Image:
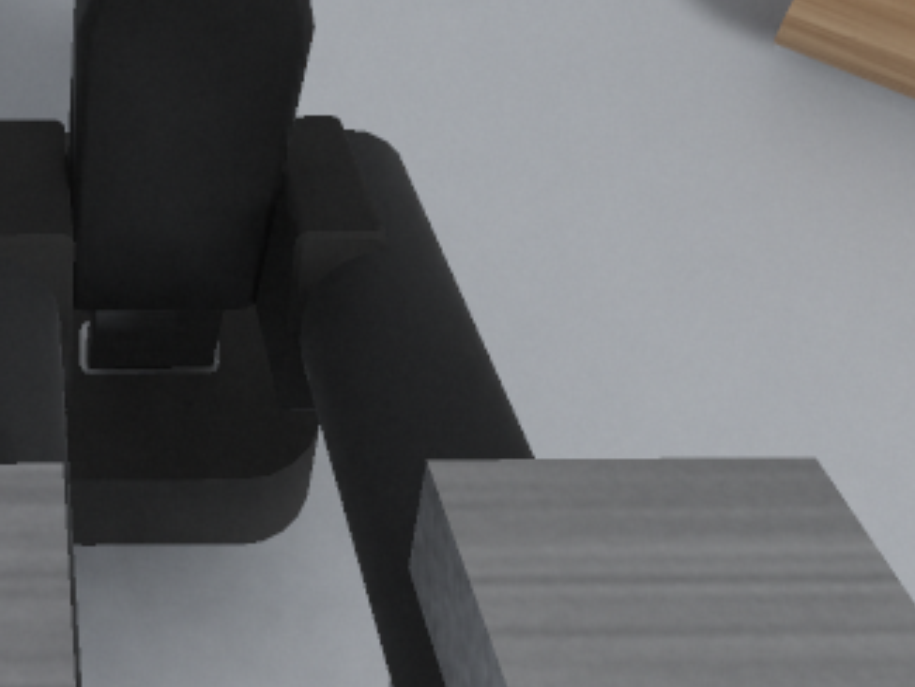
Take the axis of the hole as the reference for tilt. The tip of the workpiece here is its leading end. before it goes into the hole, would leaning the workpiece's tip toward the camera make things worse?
yes
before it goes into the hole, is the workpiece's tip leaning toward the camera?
yes
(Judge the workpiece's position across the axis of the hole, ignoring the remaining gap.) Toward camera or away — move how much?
1.6 mm away from the camera.
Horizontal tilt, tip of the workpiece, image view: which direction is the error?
Left
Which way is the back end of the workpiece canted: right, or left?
It's canted right.
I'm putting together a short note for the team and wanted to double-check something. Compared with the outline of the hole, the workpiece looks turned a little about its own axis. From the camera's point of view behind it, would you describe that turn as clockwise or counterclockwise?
Counterclockwise
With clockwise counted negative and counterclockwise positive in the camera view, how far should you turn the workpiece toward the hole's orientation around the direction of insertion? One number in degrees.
-2°
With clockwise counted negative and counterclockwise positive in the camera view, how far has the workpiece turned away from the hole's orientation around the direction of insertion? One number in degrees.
+2°
